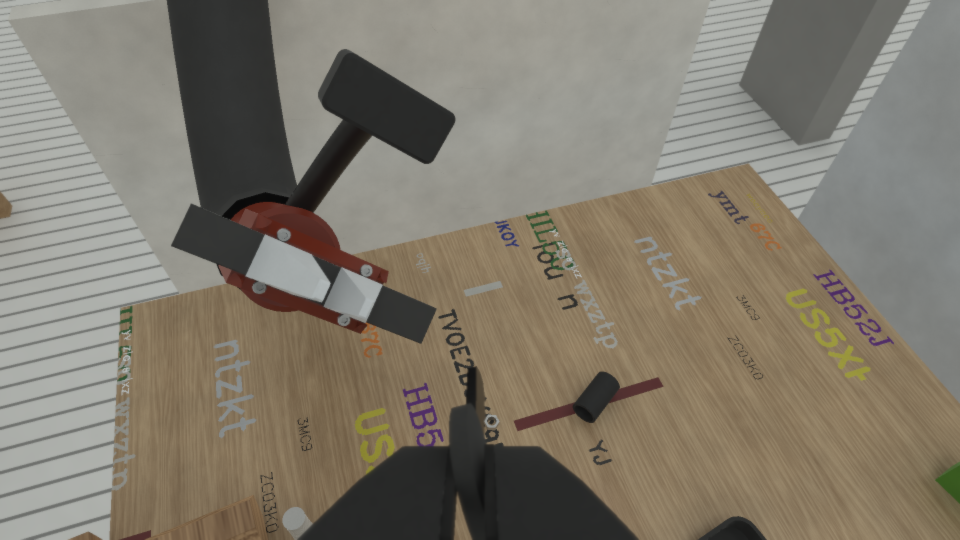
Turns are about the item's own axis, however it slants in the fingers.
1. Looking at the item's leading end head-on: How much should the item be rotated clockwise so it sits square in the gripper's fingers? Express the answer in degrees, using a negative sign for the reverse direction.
-15
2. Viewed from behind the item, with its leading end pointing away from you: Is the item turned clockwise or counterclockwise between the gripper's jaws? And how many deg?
15 degrees counterclockwise
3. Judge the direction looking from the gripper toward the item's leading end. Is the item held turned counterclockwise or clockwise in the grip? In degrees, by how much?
15 degrees counterclockwise
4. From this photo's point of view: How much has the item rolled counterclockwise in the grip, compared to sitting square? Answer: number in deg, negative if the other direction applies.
15
